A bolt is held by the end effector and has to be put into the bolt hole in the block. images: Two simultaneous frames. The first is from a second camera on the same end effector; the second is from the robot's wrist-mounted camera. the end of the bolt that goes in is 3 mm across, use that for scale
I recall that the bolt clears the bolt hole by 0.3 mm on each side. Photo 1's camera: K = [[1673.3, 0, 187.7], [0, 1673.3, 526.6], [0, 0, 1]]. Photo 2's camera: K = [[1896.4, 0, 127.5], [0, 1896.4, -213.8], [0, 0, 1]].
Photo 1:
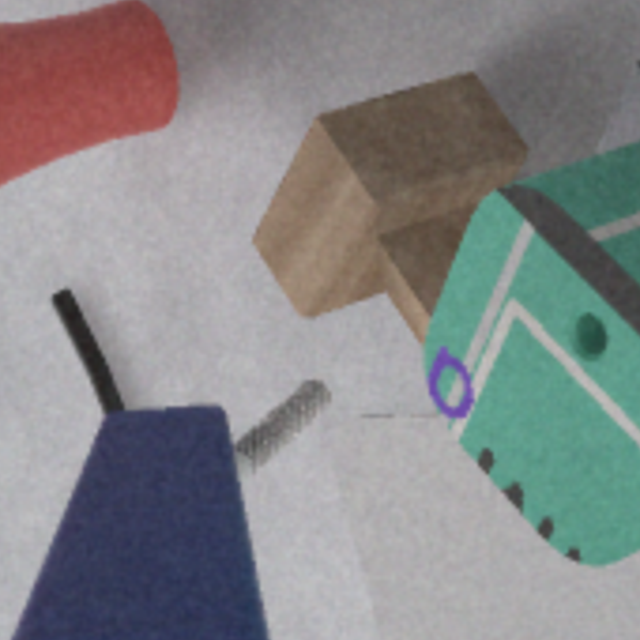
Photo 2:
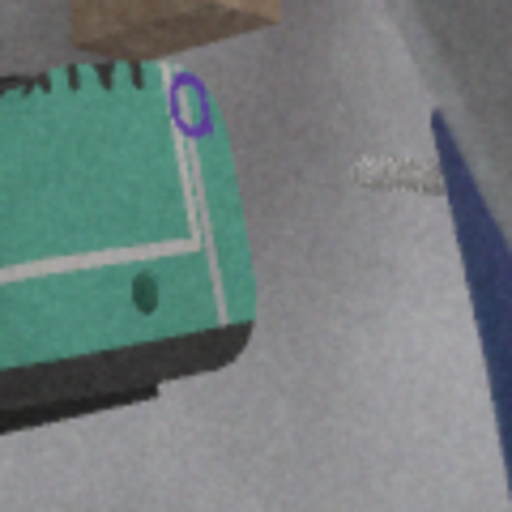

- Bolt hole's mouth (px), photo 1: [587, 335]
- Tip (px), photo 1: [317, 394]
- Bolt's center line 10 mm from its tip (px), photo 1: [259, 445]
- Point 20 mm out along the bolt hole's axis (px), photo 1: [405, 408]
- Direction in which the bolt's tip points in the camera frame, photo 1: [0.52, -0.47, 0.72]
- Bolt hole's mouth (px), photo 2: [149, 293]
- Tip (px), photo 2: [364, 171]
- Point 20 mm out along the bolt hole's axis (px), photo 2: [319, 261]
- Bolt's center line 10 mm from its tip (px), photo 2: [428, 176]
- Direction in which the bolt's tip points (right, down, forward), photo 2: [-0.44, 0.14, 0.89]
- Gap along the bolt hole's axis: 20.4 mm
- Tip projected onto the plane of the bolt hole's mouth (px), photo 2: [196, 209]
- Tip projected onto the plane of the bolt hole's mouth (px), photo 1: [496, 325]

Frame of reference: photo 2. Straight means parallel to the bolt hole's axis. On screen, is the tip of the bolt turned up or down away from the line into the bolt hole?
up

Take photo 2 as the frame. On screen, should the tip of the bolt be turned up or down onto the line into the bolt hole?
down

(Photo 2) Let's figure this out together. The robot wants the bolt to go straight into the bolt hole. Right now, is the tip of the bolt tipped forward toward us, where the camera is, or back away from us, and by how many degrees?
Back away from us, 23 degrees.

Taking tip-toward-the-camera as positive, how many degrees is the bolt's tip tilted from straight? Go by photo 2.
-23 degrees

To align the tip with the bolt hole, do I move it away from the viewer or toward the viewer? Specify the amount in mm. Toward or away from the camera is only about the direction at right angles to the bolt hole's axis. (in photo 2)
9.1 mm toward

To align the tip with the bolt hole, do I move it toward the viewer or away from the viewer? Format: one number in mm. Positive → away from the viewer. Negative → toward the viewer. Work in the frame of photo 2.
-9.1

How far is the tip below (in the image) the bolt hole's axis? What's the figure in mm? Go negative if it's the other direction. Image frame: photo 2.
-6.7

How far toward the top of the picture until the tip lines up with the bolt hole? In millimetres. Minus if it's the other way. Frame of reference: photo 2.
-6.7

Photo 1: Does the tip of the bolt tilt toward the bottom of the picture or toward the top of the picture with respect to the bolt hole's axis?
Up

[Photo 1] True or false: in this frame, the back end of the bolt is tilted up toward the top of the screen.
False
